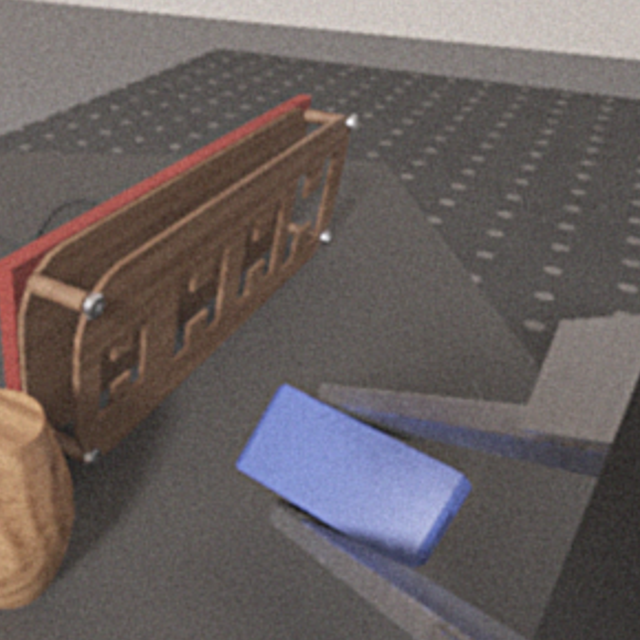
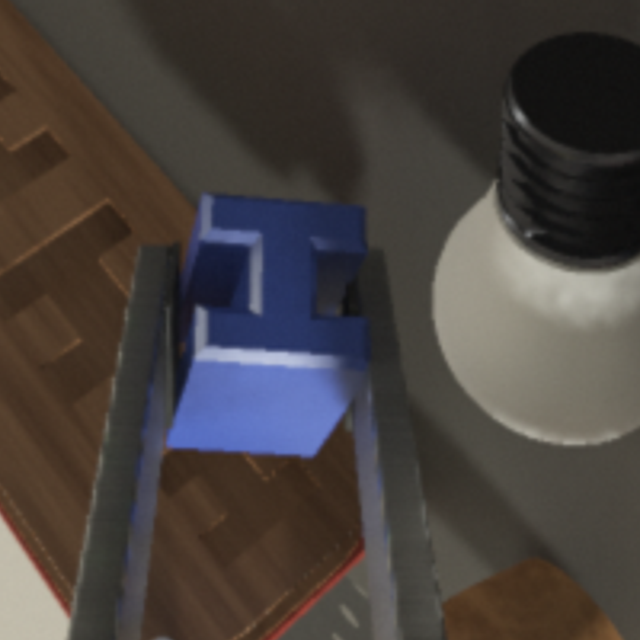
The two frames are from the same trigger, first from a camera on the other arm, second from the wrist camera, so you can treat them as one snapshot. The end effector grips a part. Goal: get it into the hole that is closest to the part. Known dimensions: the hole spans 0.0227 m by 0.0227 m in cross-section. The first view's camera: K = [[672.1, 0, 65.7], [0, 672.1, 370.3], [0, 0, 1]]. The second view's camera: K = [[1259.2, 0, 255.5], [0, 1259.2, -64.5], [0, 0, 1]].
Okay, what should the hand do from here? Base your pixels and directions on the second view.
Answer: Tilt the part's back end 6° to the left and 5° away from the viewer, pivoting on its tip. Turn it 41° anticlockwise, as seen from its back end. Then slide it straight in.
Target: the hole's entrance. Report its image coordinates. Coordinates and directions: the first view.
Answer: [123, 367]
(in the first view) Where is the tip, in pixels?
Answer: [270, 430]
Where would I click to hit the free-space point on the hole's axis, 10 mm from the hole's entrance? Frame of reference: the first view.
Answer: [153, 379]
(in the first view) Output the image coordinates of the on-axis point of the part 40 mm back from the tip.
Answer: [431, 519]
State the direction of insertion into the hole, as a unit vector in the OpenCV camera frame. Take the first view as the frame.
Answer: [-0.79, -0.36, 0.50]
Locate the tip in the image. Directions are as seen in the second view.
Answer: [241, 378]
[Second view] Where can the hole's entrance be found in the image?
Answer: [232, 476]
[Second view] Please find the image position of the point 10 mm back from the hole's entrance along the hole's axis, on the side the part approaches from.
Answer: [234, 456]
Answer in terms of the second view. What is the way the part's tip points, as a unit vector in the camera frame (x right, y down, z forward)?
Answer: [-0.14, 0.59, 0.79]
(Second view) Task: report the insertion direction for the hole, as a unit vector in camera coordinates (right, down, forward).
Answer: [-0.04, 0.67, 0.74]
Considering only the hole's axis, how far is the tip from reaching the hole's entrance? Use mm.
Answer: 44.4 mm
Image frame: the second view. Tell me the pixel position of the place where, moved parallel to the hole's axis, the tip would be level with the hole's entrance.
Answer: [232, 476]
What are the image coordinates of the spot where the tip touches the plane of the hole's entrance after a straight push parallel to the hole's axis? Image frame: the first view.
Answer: [123, 367]
